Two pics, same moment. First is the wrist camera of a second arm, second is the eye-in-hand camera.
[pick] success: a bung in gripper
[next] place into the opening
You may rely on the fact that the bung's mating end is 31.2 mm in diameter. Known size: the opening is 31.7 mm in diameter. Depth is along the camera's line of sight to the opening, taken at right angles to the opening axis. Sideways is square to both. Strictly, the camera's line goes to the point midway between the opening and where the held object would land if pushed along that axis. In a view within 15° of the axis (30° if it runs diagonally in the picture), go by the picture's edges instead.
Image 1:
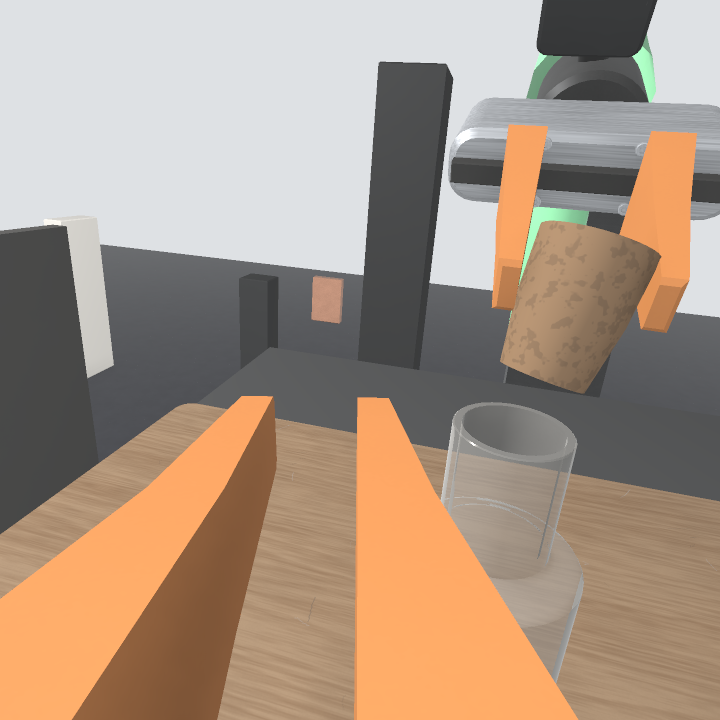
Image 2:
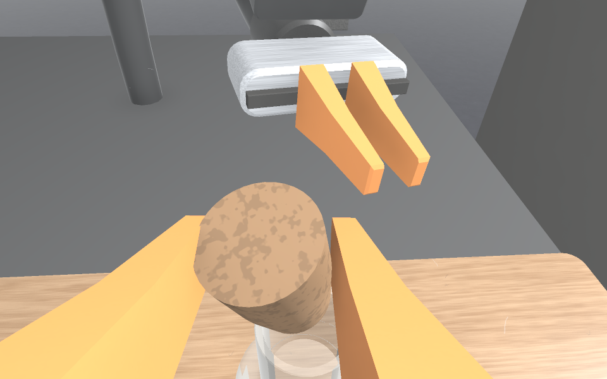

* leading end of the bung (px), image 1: x=541, y=376
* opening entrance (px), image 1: x=513, y=428
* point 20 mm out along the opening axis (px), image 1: x=525, y=368
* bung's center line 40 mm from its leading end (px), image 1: x=596, y=245
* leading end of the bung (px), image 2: x=292, y=294
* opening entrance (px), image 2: x=306, y=323
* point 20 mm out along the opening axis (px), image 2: x=307, y=291
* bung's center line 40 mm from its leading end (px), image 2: x=258, y=240
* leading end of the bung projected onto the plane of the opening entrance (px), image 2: x=292, y=323
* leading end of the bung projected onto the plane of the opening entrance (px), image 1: x=529, y=431

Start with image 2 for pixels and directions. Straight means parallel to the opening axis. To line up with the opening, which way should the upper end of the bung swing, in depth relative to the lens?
Away from the lens

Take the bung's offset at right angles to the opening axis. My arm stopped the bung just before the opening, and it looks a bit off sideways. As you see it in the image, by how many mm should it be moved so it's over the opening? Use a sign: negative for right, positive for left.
-4.7 mm

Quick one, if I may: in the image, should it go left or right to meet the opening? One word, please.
right

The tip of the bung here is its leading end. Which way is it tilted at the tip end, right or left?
right

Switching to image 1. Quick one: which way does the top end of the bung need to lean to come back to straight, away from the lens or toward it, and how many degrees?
Toward the lens, 15.8°

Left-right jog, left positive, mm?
4.7 mm
